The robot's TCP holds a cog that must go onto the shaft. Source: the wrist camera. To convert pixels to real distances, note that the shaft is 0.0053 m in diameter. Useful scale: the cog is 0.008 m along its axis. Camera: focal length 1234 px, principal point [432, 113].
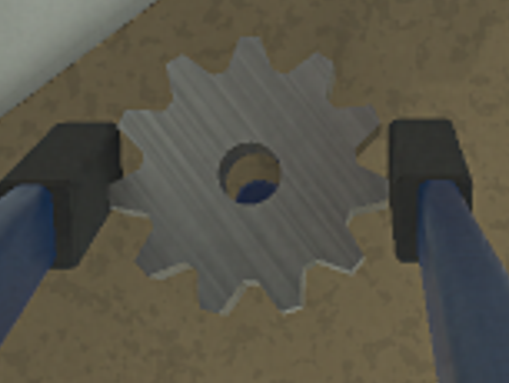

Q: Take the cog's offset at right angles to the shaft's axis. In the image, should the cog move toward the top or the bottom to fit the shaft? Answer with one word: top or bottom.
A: bottom

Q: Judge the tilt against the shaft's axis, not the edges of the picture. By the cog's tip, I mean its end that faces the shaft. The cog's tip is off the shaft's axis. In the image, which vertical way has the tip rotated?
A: Down
